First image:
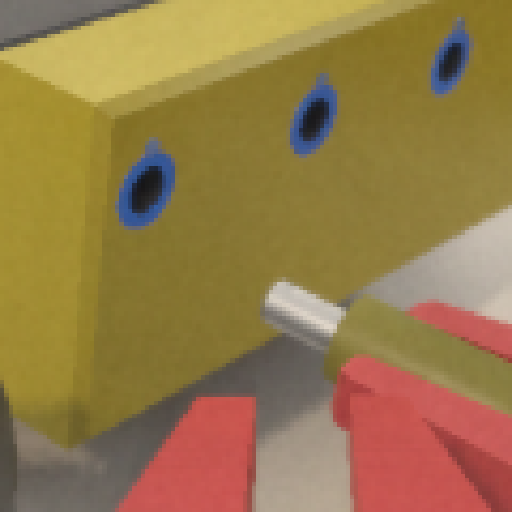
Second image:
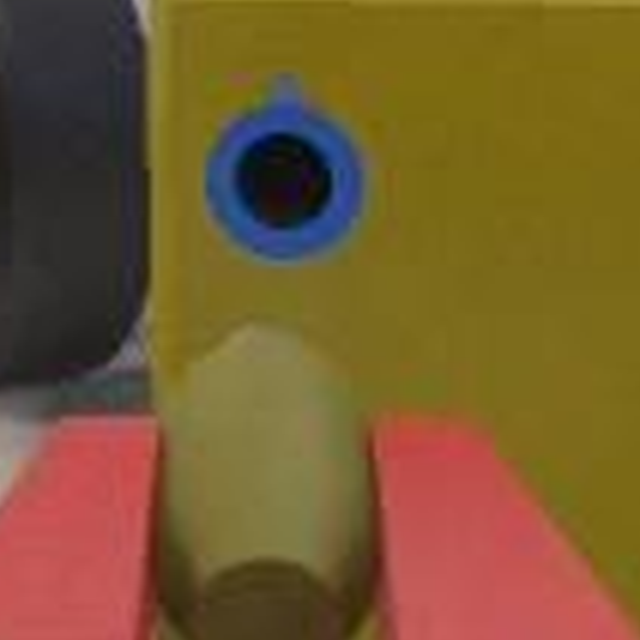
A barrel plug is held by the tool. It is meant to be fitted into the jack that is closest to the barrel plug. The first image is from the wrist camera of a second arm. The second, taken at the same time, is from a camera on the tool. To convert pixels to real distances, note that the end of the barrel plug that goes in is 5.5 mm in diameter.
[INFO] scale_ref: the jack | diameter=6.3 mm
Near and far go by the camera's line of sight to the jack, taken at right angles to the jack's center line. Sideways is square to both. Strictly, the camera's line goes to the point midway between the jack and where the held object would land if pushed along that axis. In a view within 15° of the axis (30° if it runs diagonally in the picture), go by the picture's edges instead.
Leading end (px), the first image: (268, 298)
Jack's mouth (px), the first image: (146, 190)
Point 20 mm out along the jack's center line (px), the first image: (274, 257)
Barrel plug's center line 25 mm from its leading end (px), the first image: (454, 390)
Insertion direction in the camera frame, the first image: [-0.77, -0.44, 0.47]
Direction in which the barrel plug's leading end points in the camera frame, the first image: [-0.84, -0.43, 0.34]
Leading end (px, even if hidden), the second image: (264, 365)
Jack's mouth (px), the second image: (283, 181)
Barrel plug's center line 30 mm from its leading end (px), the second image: (265, 574)
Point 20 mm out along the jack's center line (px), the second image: (238, 258)
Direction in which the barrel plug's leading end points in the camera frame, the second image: [0.01, -0.34, 0.94]
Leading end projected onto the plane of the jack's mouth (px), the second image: (303, 282)
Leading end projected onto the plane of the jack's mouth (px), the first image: (149, 234)

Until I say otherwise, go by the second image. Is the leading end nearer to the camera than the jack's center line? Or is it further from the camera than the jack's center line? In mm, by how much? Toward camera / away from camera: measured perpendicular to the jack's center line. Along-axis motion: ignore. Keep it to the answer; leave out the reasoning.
Further, 5.2 mm

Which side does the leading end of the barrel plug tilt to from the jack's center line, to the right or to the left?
Left

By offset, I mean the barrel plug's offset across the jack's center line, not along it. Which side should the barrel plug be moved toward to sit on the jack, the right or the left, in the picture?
left

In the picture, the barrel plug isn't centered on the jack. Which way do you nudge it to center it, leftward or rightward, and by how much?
Leftward, 4.1 mm
